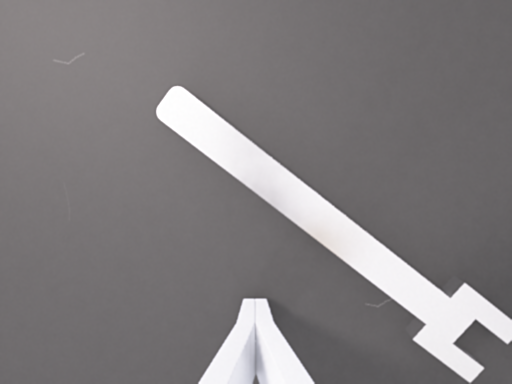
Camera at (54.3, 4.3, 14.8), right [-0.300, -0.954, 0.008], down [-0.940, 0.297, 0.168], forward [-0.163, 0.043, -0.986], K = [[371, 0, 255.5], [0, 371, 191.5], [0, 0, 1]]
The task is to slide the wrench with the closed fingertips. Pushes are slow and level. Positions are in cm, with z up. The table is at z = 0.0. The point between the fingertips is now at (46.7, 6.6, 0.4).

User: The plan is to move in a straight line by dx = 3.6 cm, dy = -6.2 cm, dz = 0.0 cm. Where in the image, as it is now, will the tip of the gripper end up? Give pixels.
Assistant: (377, 199)

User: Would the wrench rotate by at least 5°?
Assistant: Yes
